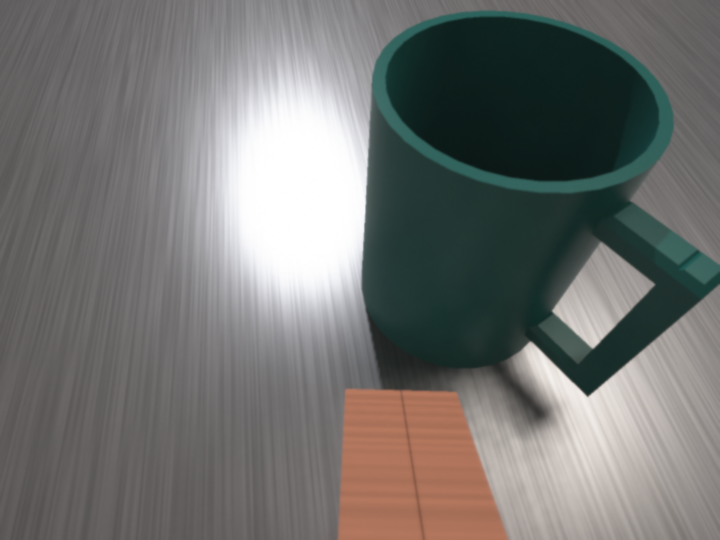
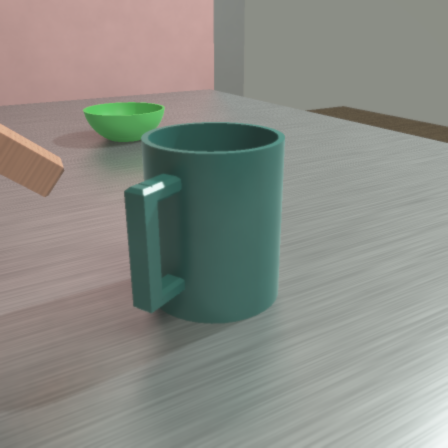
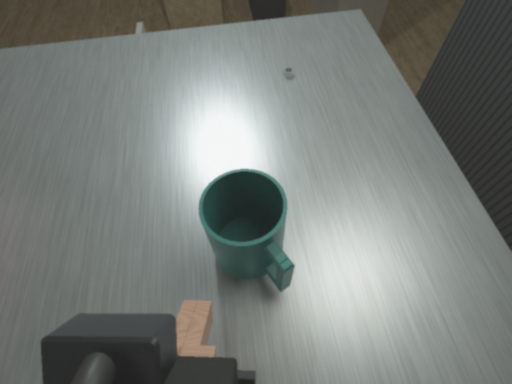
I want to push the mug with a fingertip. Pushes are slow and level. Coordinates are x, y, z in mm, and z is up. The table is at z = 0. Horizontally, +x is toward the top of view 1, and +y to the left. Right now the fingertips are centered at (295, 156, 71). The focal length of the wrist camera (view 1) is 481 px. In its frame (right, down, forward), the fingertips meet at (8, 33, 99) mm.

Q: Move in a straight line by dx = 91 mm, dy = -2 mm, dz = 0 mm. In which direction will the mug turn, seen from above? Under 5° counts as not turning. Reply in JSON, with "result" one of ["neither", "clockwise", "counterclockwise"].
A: {"result": "clockwise"}

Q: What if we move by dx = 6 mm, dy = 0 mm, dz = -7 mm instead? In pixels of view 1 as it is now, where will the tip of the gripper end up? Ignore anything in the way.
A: (393, 411)

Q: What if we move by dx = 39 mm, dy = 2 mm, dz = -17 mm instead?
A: (378, 307)

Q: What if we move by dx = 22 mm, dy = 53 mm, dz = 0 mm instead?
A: (165, 328)
